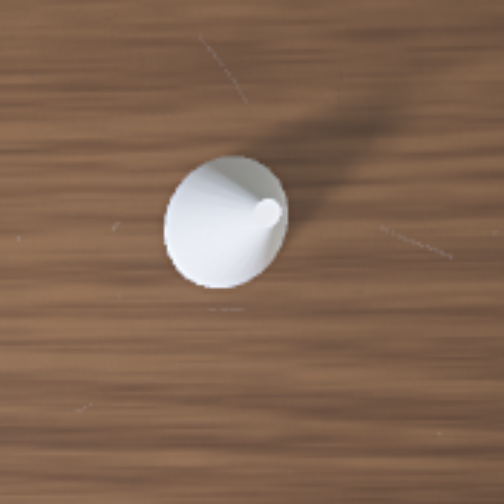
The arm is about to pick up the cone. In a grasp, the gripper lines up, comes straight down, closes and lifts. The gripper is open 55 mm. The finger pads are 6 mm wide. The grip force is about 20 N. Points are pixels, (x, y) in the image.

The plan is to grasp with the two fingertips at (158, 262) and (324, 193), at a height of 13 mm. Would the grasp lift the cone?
Yes.
